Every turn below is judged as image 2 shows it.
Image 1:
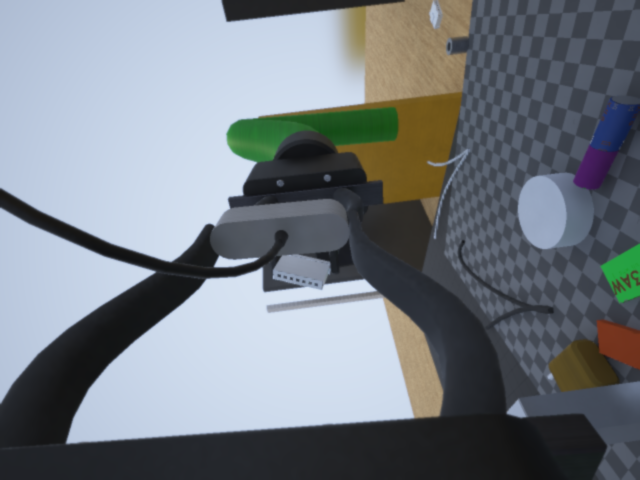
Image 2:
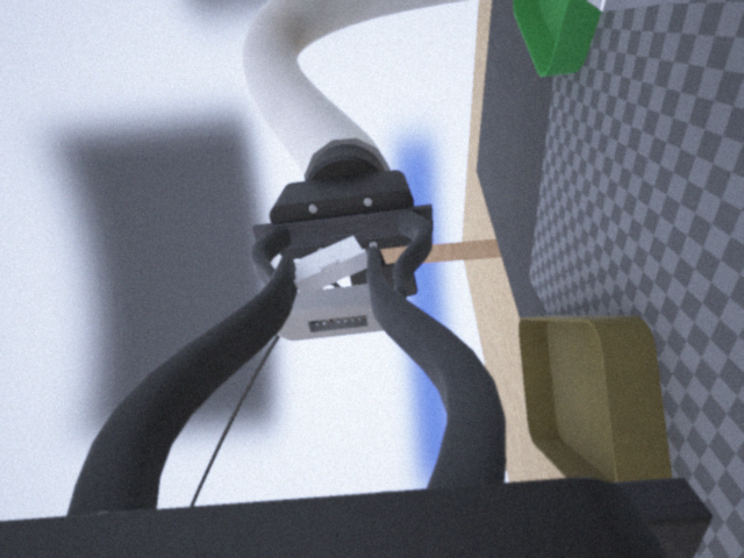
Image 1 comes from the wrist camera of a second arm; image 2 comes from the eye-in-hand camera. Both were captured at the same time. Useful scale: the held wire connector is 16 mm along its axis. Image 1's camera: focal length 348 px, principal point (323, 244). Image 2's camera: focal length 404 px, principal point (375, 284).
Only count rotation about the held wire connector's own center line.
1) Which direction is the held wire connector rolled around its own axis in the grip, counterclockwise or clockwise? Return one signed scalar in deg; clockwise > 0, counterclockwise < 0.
-13
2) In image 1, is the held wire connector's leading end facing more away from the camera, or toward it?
toward
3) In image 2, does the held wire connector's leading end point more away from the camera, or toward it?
away
